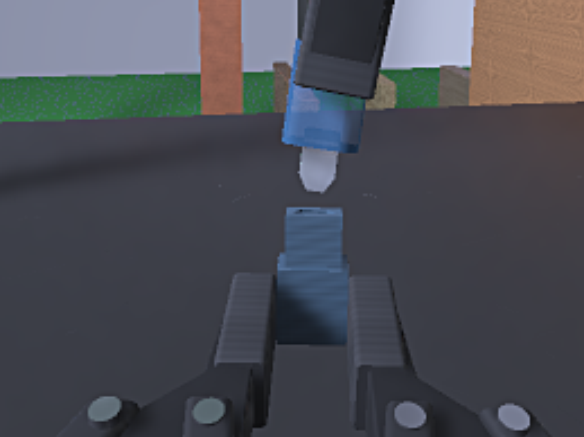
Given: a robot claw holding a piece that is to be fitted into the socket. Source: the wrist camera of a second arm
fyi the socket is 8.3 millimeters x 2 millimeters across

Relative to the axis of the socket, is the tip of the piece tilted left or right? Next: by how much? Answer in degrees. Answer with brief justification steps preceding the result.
Tip at (314, 190)
20 mm back along its center line: (328, 94)
If it were straight, that would be at (317, 93)
The difference has a component of 11.2 px right
At about 4.97 px/mm, that's 11.2 / 4.97 = 2.3 mm
Its tail end leans asin(2.3 / 20) = 7° that way, so its tip points left
So: 7 deg left
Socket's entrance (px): (314, 211)
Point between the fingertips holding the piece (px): (333, 78)
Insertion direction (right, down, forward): [-0.02, 0.99, 0.11]
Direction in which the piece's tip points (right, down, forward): [-0.14, 0.99, 0.05]
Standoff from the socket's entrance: 4.4 mm
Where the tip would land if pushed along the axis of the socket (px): (314, 211)
